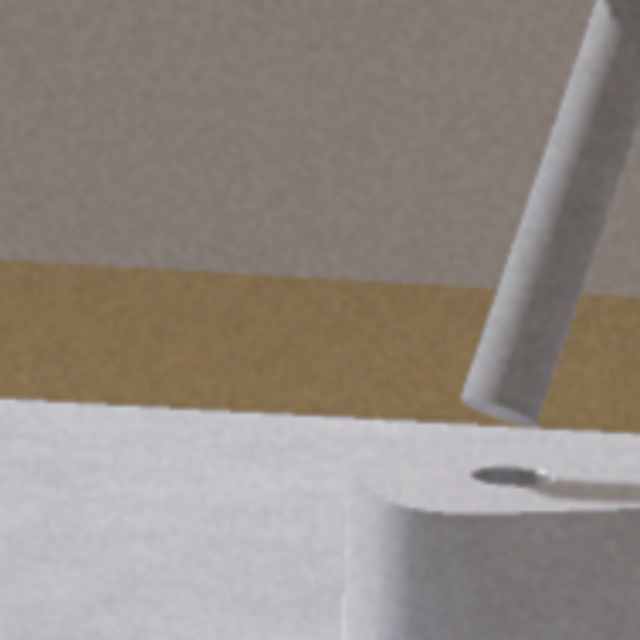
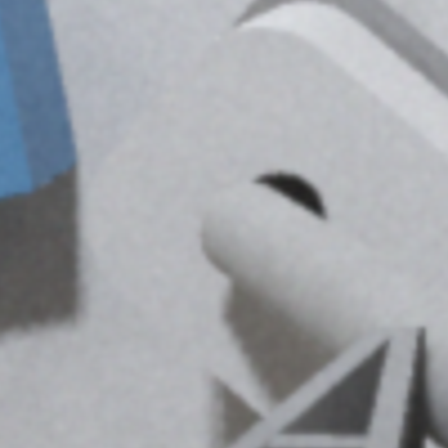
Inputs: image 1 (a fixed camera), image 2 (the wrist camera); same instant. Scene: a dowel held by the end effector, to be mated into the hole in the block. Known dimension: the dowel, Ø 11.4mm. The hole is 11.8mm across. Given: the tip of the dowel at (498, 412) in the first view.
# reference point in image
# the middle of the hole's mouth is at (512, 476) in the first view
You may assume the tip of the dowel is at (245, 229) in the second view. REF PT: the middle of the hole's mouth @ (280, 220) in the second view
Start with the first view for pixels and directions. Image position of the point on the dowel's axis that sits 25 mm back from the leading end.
(554, 248)
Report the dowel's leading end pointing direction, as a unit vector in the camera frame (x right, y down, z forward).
[-0.32, 0.95, -0.05]
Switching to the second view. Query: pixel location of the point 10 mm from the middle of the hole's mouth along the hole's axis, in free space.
(268, 236)
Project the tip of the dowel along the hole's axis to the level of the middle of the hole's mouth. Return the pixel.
(256, 214)
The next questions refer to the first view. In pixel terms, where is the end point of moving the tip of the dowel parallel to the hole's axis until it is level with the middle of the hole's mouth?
(496, 478)
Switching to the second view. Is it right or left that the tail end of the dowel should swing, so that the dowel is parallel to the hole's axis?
left
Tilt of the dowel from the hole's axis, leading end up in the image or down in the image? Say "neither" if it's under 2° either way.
up
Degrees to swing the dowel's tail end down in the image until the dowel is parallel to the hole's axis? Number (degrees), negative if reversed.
-3
